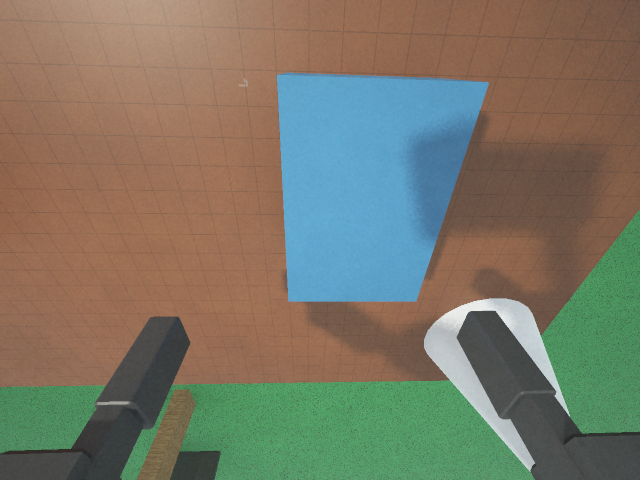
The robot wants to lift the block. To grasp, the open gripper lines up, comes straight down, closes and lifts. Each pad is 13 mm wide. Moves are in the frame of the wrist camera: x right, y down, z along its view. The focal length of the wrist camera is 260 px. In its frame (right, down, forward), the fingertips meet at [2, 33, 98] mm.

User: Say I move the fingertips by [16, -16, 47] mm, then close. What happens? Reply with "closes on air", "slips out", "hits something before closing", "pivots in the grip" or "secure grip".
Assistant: secure grip

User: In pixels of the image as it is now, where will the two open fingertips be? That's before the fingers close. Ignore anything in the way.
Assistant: [257, 271] and [443, 269]

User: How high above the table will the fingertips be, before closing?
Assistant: 18 mm

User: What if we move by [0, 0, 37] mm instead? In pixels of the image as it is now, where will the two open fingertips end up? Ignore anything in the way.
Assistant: [223, 305] and [423, 301]

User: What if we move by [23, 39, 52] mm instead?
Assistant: [273, 367] and [452, 363]
